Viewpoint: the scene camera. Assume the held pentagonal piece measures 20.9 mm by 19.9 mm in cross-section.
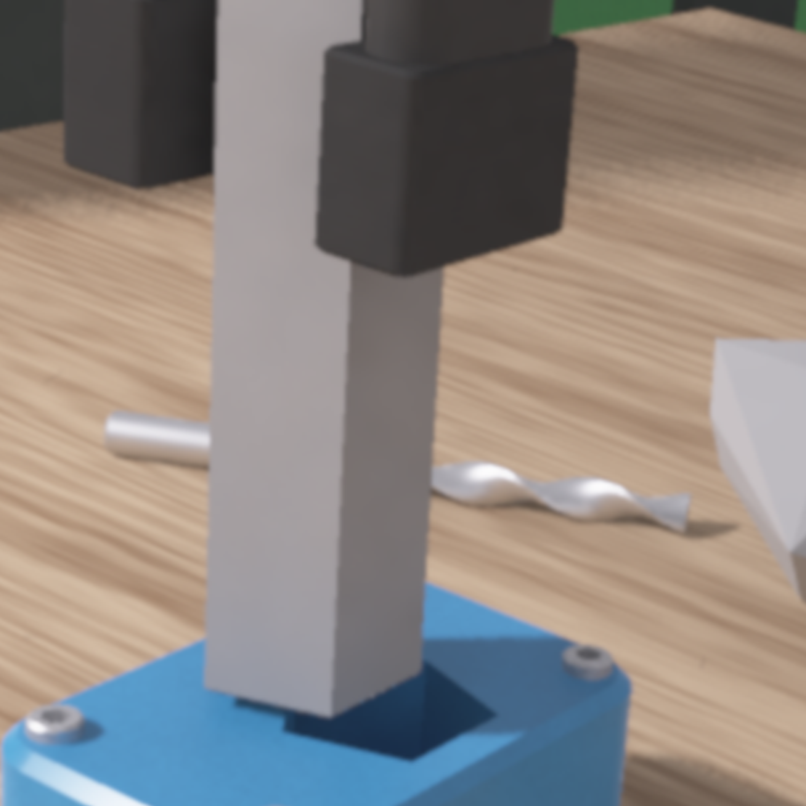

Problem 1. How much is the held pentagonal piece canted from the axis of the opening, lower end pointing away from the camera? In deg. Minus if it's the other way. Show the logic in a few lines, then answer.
If it were straight, the held pentagonal piece would be seen about 63° from end-on
It's seen about 63° from end-on
Its rear end leans 63 - 63 = 0°
Answer: 0
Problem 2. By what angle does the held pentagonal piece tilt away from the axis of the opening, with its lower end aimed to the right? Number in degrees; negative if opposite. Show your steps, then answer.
Lower end at (306, 668)
50 mm back along its center line: (326, 172)
If it were straight, that would be at (331, 172)
The difference has a component of 5.8 px to the left
At about 11.33 px/mm, that's 5.8 / 11.33 = 0.5 mm
Its rear end leans asin(0.5 / 50) = 1° that way, so its lower end points to the right
Answer: 1
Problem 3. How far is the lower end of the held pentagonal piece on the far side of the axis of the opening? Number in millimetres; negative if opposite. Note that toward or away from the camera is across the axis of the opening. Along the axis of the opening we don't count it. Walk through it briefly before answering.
Lower end at (306, 668), opening at (383, 706)
Gap along the axis ≈ 1.7 mm
Pushed straight in, it lands at (306, 683)
Its miss has a component of 19.5 px further from the camera
Scale that way ≈ 4.78 px/mm
Offset = 19.5 / 4.78 = 4.1 mm
Answer: 4.1
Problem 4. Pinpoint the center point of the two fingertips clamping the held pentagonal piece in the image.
(312, 198)
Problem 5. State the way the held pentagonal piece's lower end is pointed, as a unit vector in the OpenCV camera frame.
[-0.11, 0.91, 0.39]
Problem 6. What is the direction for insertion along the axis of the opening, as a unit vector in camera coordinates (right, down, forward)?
[-0.12, 0.91, 0.39]
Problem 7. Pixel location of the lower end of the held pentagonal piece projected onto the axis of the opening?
(384, 691)
